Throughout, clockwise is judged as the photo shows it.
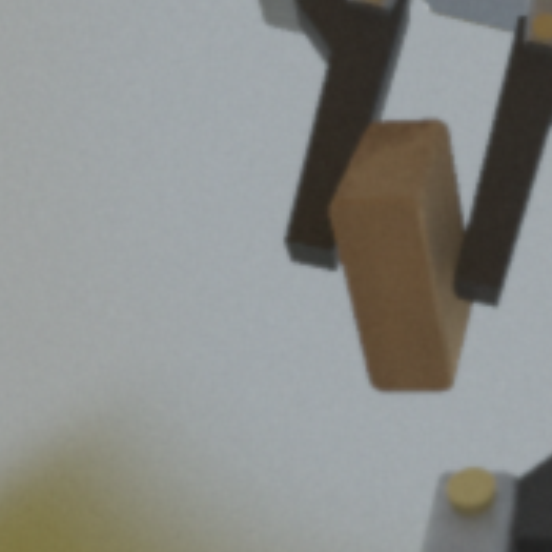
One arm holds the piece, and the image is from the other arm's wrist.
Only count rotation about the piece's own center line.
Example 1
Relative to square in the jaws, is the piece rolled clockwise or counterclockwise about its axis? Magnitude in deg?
17° counterclockwise
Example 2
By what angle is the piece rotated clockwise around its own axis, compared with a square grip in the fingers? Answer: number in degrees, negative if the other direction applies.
-17
